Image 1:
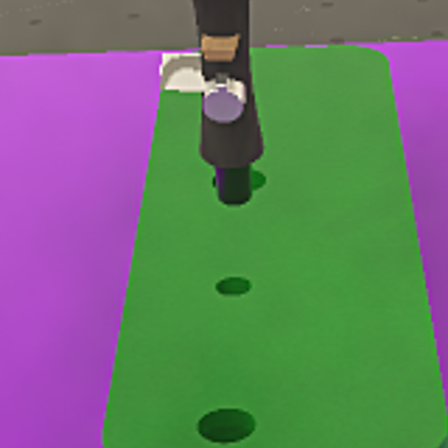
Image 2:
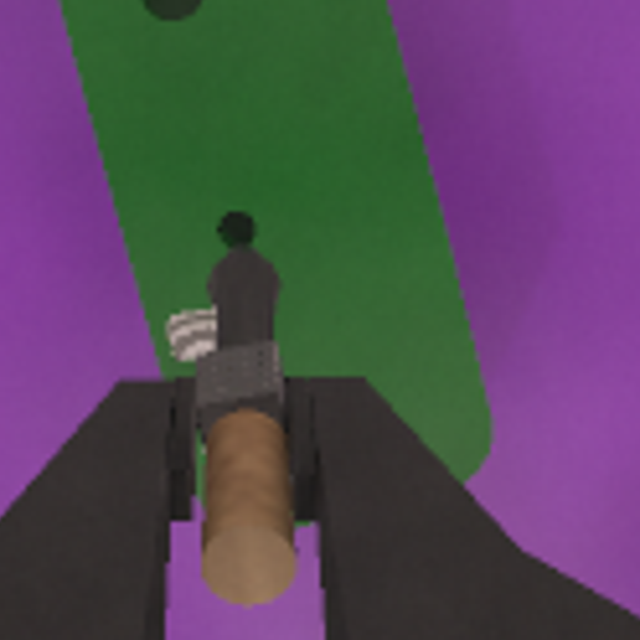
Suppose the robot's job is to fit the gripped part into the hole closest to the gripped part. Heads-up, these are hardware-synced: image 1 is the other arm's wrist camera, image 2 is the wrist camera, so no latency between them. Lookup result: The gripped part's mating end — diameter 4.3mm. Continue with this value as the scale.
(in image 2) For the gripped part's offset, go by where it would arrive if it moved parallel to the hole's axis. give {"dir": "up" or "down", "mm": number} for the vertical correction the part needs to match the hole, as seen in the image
{"dir": "up", "mm": 1.7}
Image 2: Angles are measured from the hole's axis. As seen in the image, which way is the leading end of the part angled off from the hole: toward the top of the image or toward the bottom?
top
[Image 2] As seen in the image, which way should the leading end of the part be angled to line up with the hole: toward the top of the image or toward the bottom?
bottom
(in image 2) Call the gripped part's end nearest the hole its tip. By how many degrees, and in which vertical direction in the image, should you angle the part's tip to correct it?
12° down
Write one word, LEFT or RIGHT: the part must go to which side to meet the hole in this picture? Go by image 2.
LEFT
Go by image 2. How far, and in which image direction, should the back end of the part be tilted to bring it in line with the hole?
3° to the left
